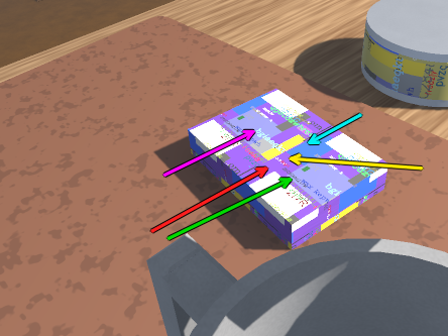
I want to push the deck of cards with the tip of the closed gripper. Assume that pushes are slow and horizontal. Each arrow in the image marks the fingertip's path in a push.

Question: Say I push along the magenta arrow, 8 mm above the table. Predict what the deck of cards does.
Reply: It slides, and turns clockwise by about 40° (seen from above).

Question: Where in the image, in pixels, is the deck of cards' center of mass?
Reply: (282, 158)

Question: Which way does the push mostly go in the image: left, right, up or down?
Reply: right

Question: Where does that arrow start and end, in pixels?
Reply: From (164, 174) to (253, 131)
